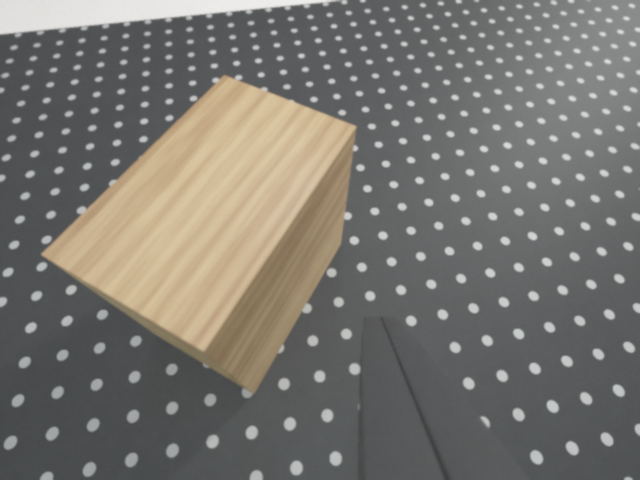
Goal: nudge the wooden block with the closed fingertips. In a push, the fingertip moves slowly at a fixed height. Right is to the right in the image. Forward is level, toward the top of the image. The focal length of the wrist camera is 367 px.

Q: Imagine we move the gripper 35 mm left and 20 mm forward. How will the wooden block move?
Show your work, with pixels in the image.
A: The push goes from (379, 322) to (267, 261).
In the image, it goes mostly left.
The center of mass is at (240, 247). Projected to the push's height, it's at (238, 241).
The push's line passes through the center of mass.
Pushing left, through the center of mass, slides it with almost no turn.
Answer: It slides along with almost no turn.
